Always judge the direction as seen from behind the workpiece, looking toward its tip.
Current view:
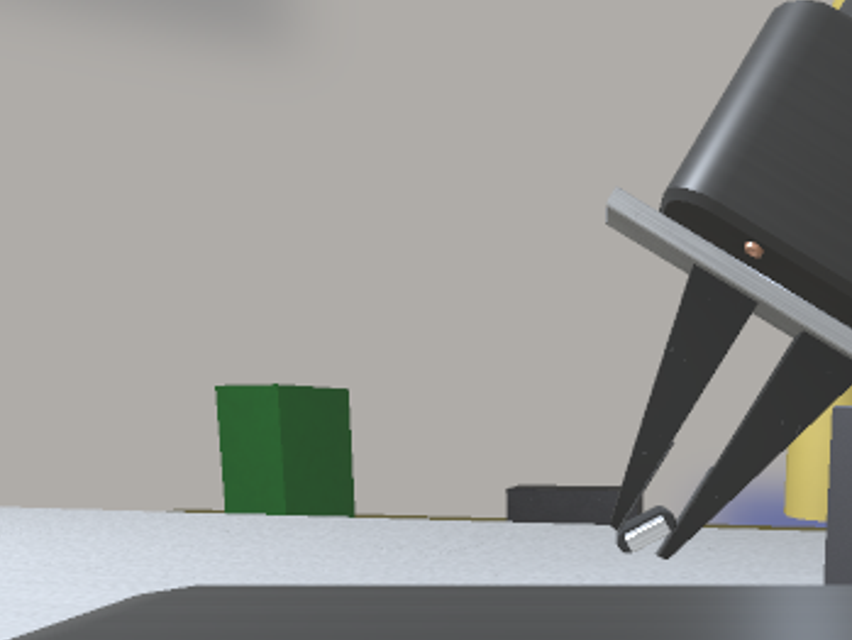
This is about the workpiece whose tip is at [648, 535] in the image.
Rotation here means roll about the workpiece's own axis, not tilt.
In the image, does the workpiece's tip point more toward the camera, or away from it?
toward
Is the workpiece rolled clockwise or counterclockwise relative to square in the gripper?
counterclockwise
